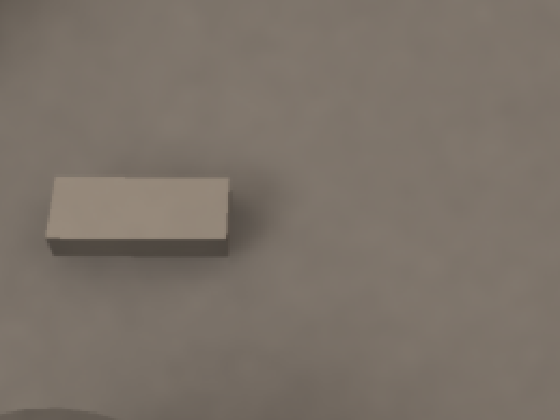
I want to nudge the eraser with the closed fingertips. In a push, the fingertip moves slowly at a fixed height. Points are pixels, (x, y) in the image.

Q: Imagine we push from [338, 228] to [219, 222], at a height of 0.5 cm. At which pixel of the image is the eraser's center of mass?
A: [141, 216]

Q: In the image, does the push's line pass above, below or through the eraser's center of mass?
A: Through it

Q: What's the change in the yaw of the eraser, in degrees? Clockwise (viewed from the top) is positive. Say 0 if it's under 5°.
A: 0
